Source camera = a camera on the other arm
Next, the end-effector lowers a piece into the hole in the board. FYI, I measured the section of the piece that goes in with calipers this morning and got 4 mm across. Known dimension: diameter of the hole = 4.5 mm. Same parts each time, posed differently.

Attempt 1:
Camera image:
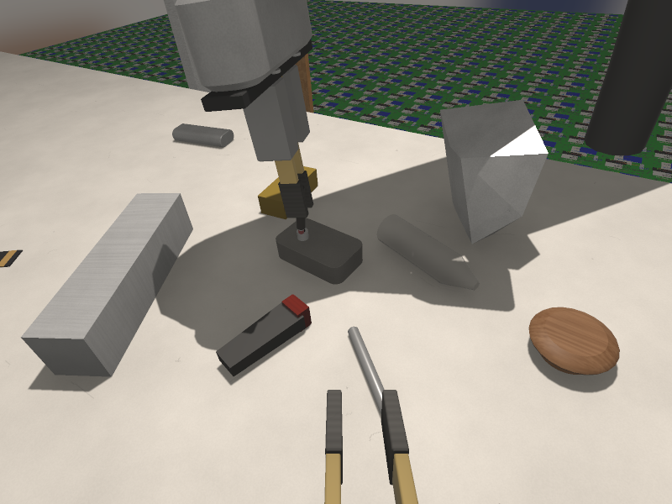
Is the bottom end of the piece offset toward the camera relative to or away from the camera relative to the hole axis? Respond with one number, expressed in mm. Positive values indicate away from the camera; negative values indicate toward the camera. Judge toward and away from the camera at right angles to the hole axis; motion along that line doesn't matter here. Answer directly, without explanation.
-2.0
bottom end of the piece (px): (301, 232)
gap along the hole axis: 0.4 mm

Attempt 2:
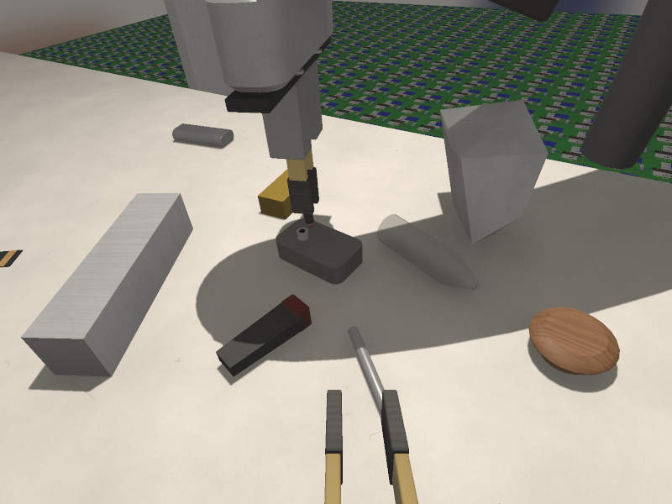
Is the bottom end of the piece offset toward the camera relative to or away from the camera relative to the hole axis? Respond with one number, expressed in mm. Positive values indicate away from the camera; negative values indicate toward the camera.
1.4
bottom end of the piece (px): (310, 226)
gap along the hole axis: 1.9 mm

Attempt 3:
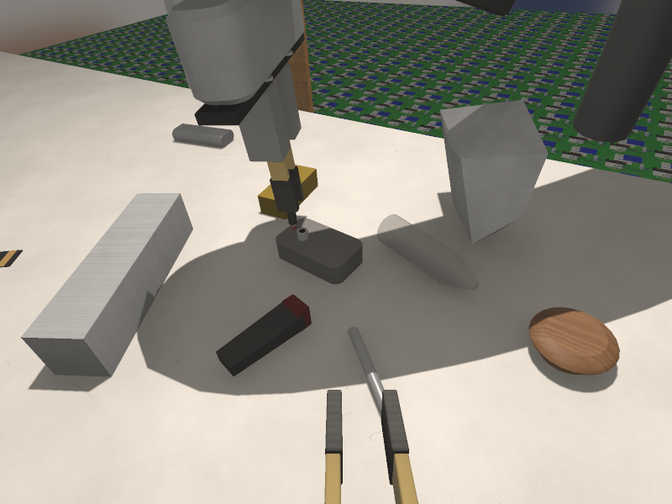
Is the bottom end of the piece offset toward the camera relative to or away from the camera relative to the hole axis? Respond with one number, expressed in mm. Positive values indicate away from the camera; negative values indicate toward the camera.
4.3
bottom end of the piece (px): (293, 228)
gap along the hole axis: 0.2 mm

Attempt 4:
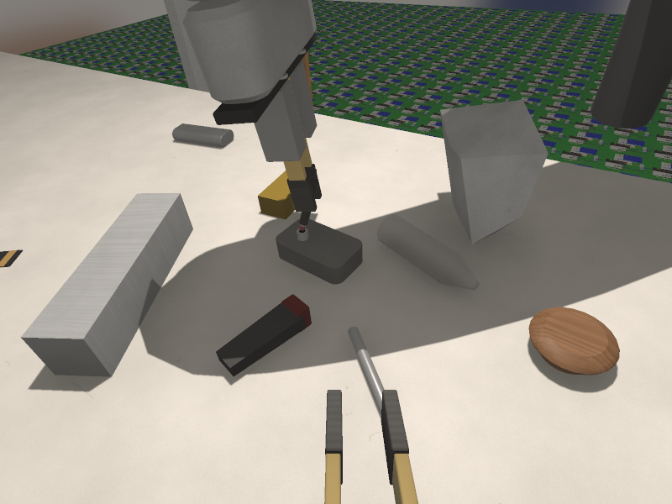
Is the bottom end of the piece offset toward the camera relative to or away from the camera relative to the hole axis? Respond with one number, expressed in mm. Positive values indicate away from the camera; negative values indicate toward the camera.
1.3
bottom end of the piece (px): (302, 228)
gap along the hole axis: 0.8 mm

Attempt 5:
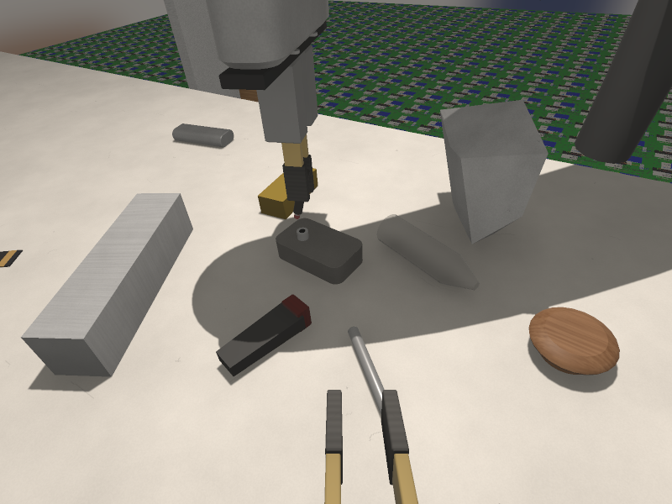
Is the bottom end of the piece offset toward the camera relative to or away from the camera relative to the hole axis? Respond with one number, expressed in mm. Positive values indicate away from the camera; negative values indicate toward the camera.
1.8
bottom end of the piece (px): (296, 217)
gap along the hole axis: 10.7 mm

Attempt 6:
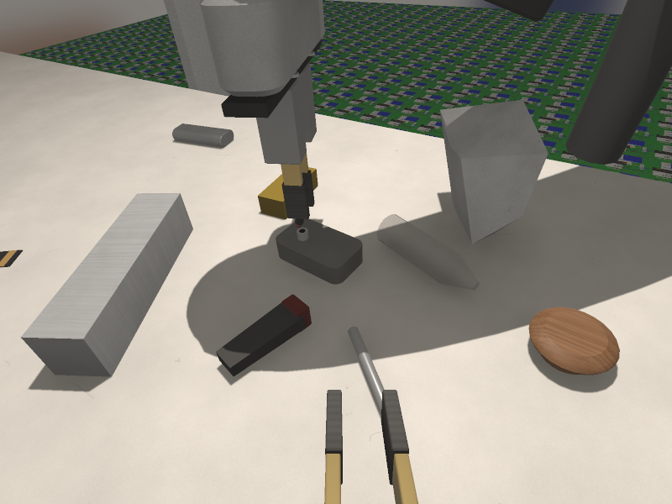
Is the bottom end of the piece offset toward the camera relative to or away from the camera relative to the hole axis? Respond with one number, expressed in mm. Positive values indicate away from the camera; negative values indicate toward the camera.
2.0
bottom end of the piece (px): (298, 225)
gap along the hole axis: 3.2 mm

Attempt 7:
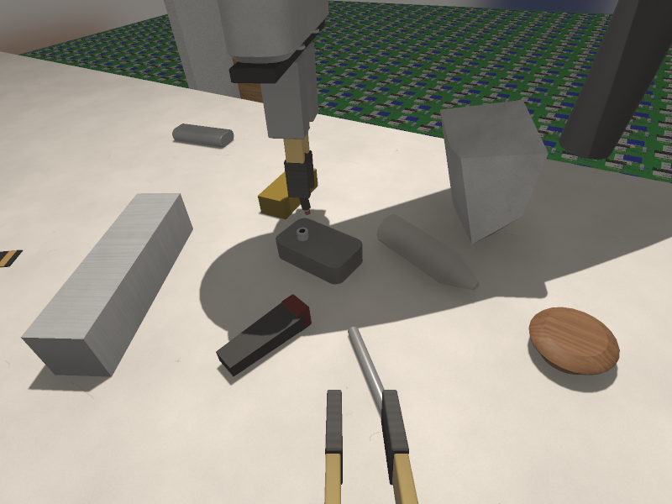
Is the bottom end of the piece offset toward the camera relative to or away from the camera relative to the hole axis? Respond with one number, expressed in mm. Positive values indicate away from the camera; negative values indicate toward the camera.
4.8
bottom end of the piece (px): (307, 213)
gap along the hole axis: 10.9 mm

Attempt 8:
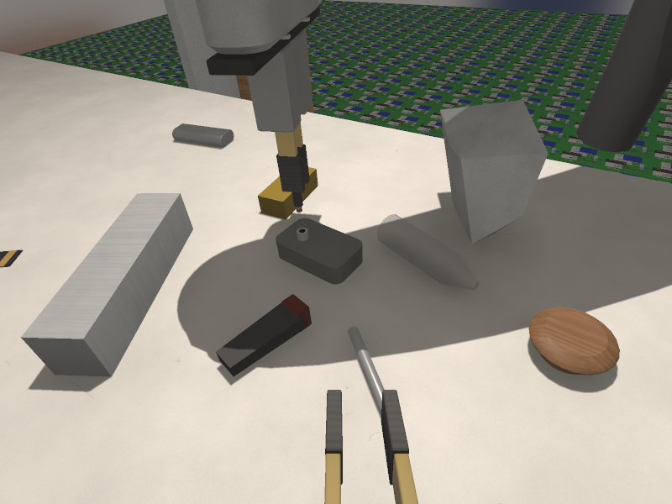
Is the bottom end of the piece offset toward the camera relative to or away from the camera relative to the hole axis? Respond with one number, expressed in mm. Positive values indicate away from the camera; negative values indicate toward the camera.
0.0
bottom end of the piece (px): (299, 210)
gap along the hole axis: 16.9 mm
